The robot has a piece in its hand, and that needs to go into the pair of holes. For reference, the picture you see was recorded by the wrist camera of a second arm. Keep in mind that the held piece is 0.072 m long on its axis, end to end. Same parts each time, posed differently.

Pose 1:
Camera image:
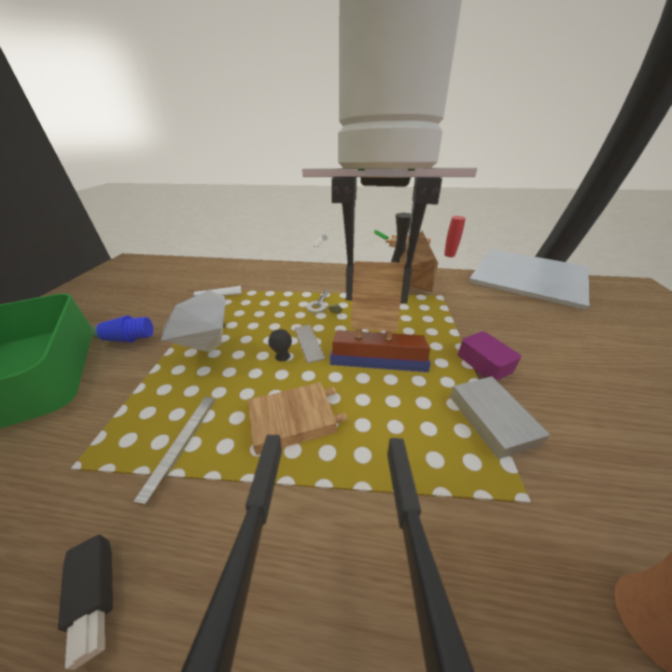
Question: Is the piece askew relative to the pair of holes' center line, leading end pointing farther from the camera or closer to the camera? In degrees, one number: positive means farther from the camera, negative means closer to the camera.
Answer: -2.3
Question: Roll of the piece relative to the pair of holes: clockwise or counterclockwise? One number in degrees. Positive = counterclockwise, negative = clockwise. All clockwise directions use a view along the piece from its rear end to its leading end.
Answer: -1.3
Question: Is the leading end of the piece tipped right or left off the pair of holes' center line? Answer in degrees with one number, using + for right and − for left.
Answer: 0.0
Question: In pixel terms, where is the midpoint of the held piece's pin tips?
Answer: (373, 338)
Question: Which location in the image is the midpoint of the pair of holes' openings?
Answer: (373, 338)
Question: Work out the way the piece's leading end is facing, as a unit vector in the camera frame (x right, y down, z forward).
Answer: [-0.03, 0.94, 0.34]

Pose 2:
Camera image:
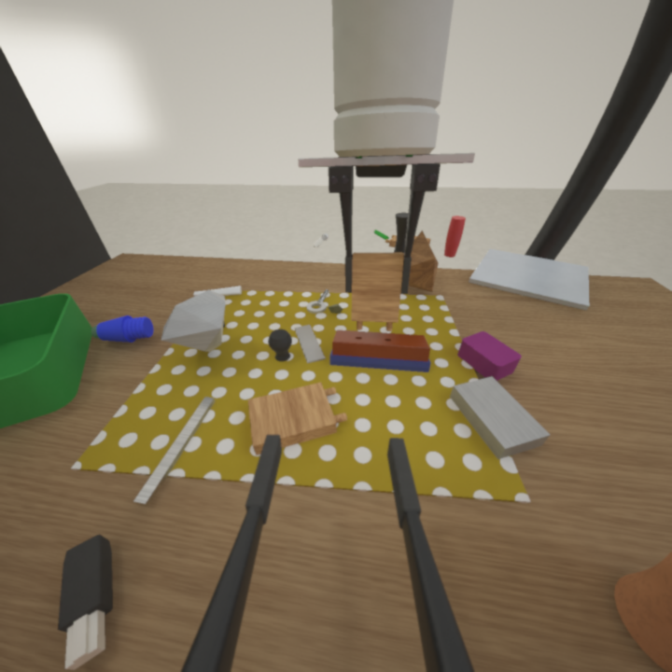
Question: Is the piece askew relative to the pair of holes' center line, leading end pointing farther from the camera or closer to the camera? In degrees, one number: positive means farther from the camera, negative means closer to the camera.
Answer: 0.5
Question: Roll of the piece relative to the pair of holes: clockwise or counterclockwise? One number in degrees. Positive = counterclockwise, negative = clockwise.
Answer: -0.1
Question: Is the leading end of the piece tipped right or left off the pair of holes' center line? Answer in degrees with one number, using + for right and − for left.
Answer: 1.4
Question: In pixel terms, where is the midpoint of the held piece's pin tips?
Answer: (374, 329)
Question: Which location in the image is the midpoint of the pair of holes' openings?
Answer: (373, 338)
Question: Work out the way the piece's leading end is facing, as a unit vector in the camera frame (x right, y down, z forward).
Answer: [0.00, 0.93, 0.38]

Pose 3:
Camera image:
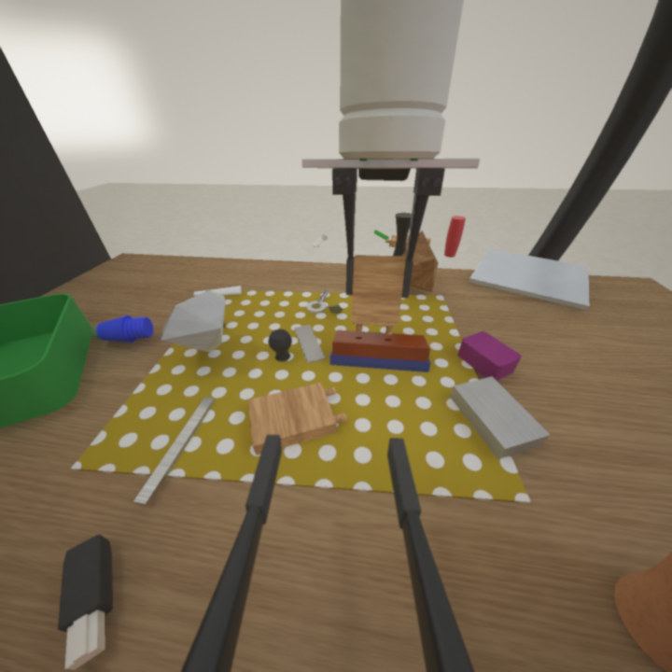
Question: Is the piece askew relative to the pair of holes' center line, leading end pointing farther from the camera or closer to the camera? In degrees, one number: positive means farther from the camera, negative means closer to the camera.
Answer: 0.0
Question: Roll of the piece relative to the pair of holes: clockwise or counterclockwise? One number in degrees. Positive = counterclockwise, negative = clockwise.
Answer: 0.0
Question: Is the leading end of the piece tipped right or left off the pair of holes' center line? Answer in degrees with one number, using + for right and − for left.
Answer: 0.0
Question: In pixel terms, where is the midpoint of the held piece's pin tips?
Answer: (373, 333)
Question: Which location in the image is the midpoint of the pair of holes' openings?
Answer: (373, 338)
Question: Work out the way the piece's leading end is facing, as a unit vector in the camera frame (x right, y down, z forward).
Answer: [-0.02, 0.93, 0.37]

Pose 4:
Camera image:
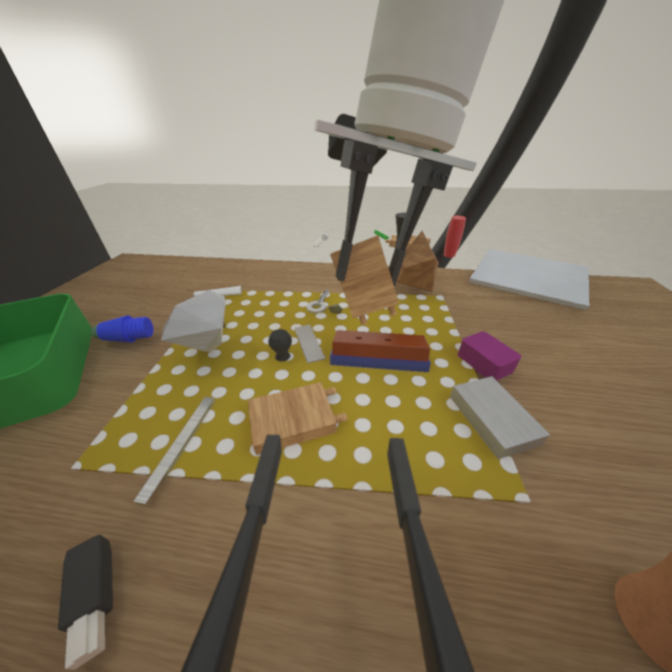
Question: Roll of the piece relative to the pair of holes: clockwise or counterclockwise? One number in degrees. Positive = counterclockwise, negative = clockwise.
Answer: -0.5
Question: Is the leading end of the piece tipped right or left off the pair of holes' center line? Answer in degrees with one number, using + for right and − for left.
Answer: 21.6
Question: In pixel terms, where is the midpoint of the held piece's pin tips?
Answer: (378, 319)
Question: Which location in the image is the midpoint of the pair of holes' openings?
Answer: (373, 338)
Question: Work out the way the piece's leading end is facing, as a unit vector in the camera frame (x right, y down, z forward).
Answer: [0.35, 0.88, 0.33]

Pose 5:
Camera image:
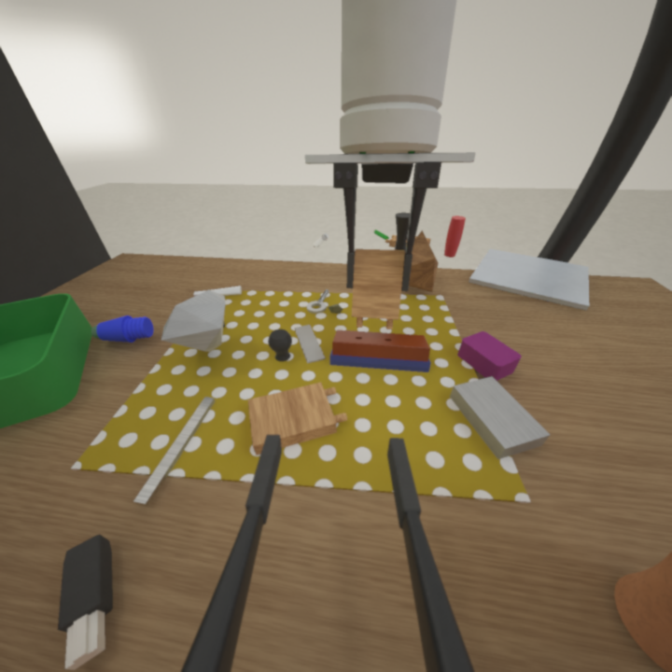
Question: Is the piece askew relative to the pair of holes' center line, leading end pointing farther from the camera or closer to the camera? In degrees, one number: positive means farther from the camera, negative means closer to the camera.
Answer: -10.5
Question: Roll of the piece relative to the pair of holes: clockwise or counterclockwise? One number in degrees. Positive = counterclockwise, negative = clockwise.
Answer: -1.9
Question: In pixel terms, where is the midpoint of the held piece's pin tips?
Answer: (374, 328)
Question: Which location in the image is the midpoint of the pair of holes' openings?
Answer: (373, 338)
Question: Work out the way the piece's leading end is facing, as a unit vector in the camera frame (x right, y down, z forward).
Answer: [-0.04, 0.98, 0.20]

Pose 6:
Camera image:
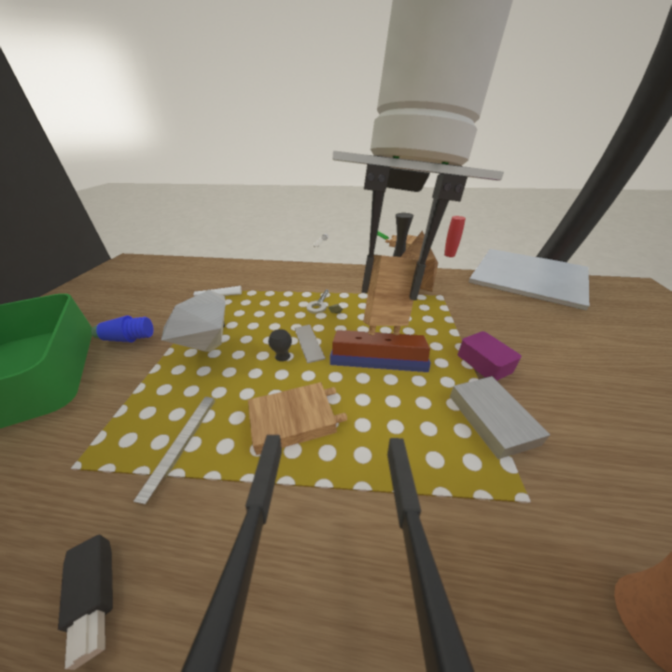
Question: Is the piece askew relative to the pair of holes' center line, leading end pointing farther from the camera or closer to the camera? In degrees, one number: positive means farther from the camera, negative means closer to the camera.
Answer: -4.1
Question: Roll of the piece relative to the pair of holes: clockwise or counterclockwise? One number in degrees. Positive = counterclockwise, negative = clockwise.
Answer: 31.2
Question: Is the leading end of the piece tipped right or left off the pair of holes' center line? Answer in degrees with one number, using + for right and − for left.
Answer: -5.5
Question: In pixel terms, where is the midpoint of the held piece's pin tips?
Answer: (383, 334)
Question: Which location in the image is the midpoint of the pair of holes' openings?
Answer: (373, 338)
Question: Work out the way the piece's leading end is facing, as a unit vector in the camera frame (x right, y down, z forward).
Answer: [-0.13, 0.94, 0.32]

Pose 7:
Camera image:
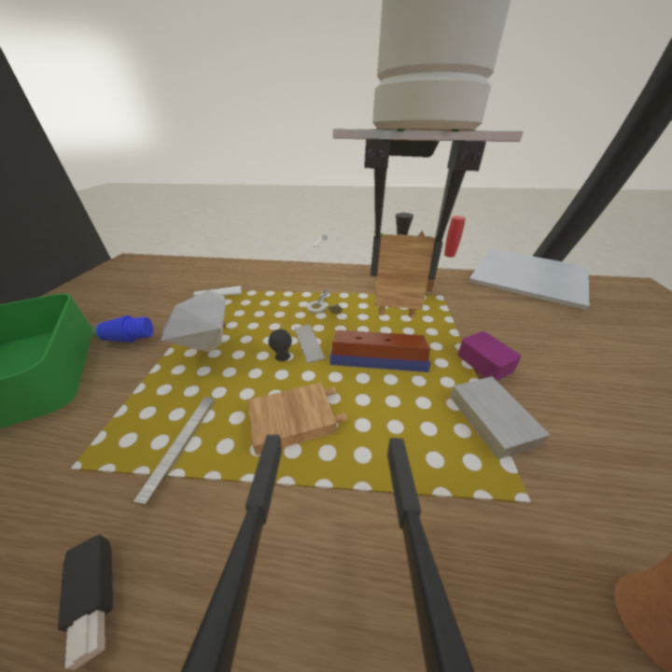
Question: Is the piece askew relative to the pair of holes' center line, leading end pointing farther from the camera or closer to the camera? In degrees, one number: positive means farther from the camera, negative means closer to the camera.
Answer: 2.7
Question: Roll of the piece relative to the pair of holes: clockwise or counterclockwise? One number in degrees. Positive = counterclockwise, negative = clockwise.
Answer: 0.0
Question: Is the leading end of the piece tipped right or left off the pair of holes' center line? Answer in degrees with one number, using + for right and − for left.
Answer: -1.4
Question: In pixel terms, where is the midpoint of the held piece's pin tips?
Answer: (396, 316)
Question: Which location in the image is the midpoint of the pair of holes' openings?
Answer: (373, 338)
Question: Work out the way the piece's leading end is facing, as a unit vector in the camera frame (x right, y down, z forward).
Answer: [-0.04, 0.91, 0.42]

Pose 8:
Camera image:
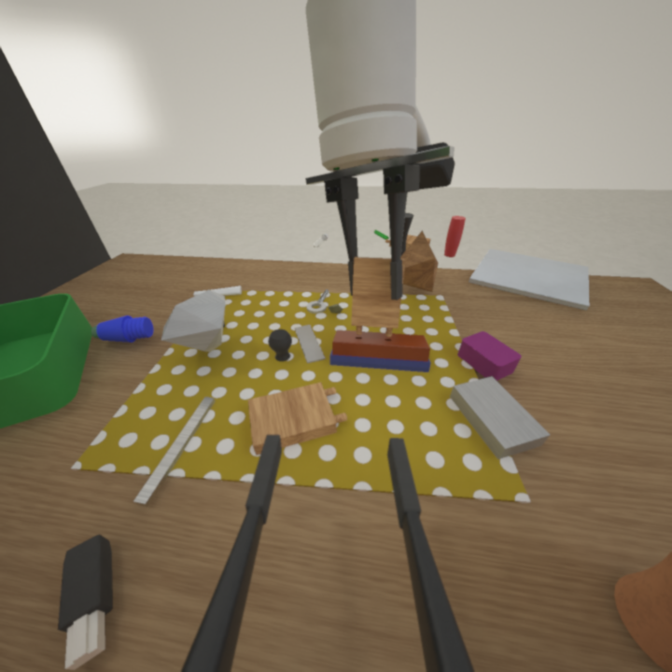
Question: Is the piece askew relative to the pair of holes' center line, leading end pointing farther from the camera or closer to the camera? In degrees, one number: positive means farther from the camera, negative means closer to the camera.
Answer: -0.3
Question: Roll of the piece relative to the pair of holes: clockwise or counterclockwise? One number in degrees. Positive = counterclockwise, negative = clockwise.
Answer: 0.0
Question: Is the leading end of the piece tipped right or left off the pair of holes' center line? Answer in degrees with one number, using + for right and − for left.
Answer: 0.0
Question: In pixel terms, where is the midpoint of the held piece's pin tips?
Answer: (373, 335)
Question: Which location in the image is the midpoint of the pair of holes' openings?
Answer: (373, 338)
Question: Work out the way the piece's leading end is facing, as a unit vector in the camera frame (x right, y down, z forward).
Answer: [-0.02, 0.93, 0.37]
